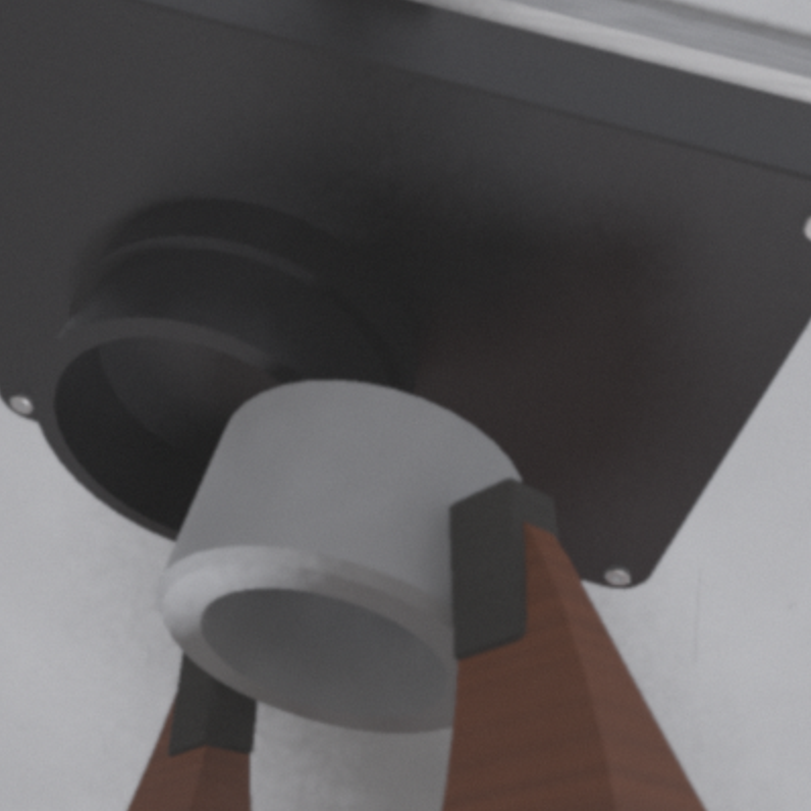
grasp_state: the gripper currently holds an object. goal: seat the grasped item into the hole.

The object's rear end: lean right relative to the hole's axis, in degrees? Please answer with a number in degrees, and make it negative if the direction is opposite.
1

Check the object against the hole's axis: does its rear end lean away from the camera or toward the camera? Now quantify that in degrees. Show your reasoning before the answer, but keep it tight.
If it were straight, the object would be seen about 53° from end-on
It's seen about 57° from end-on
Its rear end leans 57 - 53 = 4° away from the camera, so its leading end points toward the camera
So: away, 4°

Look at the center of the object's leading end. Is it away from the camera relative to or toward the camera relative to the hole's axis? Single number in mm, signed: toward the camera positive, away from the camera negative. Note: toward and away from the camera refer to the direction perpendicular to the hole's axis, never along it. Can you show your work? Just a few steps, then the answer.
Leading end at (371, 484), hole at (197, 451)
Gap along the axis ≈ 2.5 mm
Pushed straight in, it lands at (376, 469)
Its miss has a component of 48.2 px toward the camera
Scale that way ≈ 4.69 px/mm
Offset = 48.2 / 4.69 = 10.3 mm
So: 10.3

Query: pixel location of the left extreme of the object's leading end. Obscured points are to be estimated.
(225, 431)

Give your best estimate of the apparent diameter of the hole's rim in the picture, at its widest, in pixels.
308 px

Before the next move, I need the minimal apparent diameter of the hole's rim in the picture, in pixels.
182 px

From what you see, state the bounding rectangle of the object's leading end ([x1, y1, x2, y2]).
[224, 380, 525, 569]

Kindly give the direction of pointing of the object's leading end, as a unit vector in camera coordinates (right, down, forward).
[0.21, -0.66, 0.72]

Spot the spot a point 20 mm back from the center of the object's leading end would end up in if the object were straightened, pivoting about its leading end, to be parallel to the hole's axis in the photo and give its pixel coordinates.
(328, 628)
